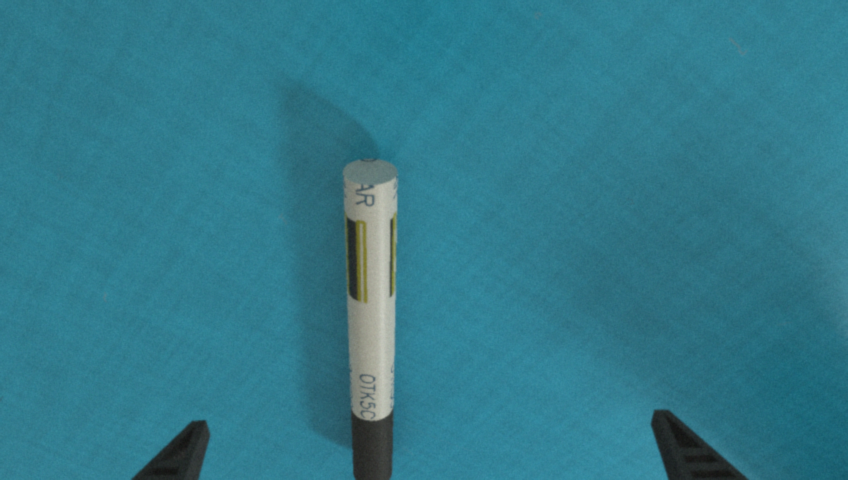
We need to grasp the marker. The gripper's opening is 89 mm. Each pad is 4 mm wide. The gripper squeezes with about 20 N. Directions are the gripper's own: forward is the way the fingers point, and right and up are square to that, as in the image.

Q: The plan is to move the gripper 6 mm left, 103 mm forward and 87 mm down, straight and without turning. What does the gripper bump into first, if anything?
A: The table

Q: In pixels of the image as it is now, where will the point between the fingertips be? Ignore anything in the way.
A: [414, 364]
